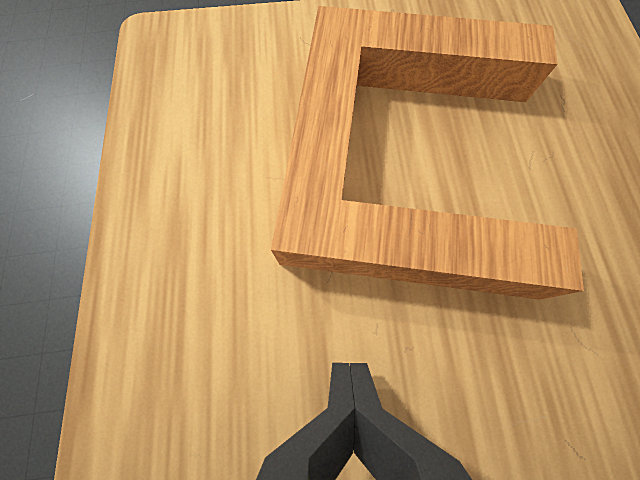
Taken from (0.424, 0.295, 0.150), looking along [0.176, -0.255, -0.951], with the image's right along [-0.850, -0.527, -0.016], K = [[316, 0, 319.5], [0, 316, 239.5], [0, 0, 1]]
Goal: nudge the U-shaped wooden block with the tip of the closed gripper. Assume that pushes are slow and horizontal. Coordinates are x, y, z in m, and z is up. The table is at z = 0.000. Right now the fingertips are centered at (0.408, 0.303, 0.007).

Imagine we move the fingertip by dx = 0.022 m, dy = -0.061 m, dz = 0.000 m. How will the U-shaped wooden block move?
It slides along with almost no turn.

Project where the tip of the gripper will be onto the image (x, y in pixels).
(373, 237)

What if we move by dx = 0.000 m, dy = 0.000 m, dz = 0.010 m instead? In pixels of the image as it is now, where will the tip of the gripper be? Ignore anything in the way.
(351, 385)

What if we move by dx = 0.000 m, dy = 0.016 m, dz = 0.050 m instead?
(330, 466)

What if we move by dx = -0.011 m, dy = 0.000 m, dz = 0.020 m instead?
(380, 406)

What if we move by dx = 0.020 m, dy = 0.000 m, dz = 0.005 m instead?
(308, 356)

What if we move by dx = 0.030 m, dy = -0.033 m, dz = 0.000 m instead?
(328, 278)
